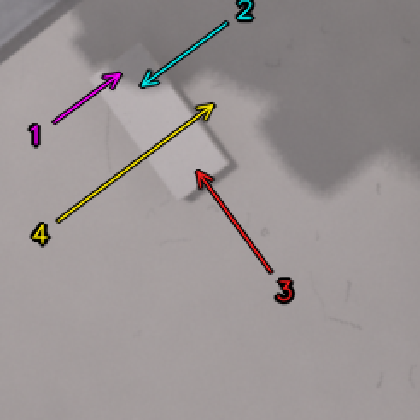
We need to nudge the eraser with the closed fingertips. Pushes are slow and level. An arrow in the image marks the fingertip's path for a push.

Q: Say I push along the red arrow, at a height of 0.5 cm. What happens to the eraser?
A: It slides along with almost no turn.
